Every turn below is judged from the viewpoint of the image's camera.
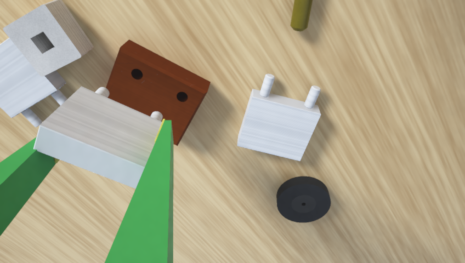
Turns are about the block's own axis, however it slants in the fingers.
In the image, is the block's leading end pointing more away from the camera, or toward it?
Away

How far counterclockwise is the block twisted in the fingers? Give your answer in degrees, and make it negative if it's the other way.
-28
